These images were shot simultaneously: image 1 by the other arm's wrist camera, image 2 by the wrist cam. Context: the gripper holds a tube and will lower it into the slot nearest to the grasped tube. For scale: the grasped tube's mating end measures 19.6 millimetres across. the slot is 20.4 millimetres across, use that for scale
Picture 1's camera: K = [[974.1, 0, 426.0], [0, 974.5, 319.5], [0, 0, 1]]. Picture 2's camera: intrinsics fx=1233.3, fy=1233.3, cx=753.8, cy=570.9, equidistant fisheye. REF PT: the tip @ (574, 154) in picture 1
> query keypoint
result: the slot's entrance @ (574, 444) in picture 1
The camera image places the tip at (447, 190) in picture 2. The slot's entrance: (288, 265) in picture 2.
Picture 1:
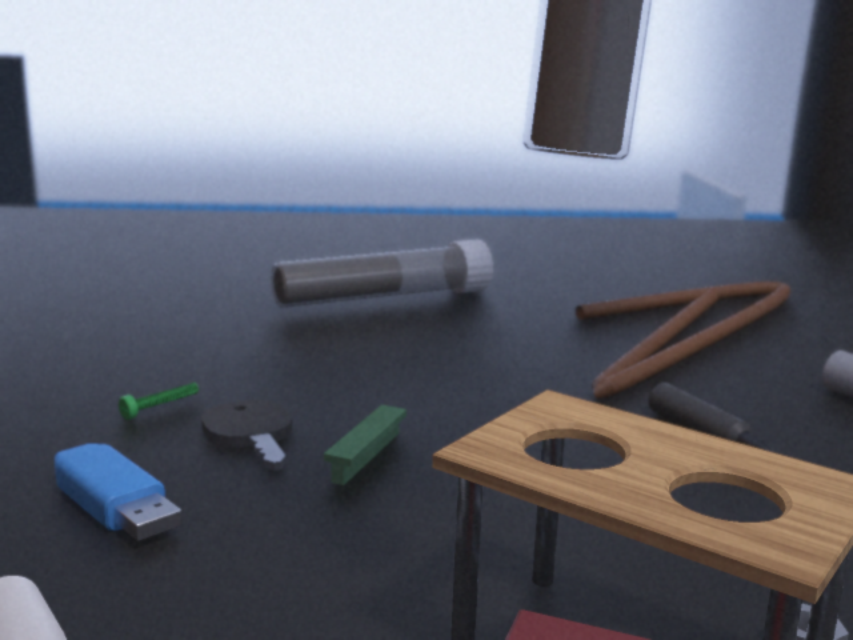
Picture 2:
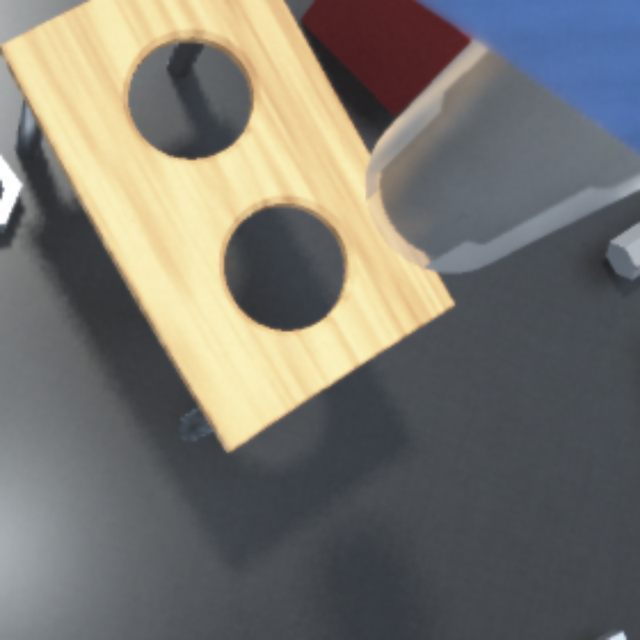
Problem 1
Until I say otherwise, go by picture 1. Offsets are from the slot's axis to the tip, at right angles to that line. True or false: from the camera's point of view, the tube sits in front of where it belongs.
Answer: False

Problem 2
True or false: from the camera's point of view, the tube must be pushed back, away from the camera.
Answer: False

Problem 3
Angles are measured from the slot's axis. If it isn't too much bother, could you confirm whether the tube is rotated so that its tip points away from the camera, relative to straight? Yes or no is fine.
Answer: No

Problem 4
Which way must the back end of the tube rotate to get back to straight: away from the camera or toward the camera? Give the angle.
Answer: Toward the camera, 5°

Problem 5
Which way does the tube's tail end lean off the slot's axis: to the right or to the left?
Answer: Right

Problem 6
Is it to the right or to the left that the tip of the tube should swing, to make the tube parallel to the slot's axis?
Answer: Right

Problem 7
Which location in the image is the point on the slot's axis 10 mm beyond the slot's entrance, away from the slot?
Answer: (578, 398)

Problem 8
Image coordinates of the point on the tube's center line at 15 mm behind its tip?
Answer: (585, 69)

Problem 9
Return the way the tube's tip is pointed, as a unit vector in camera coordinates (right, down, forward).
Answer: [-0.10, 0.97, 0.23]

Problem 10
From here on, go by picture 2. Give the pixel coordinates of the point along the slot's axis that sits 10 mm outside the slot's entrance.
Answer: (306, 251)

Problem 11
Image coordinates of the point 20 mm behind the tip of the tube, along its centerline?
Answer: (506, 146)

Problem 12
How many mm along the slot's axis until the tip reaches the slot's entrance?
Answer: 57.2 mm

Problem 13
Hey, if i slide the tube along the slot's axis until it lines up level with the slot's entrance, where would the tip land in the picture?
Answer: (308, 285)

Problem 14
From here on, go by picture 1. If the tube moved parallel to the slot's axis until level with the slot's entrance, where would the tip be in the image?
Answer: (552, 440)
